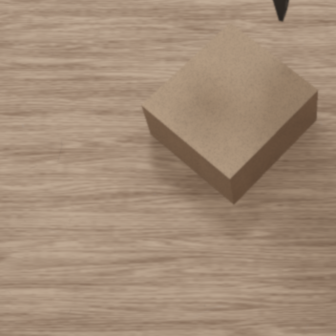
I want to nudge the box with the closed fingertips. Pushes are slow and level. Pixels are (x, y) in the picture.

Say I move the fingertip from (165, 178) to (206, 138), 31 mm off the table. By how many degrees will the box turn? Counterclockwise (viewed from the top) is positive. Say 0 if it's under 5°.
0
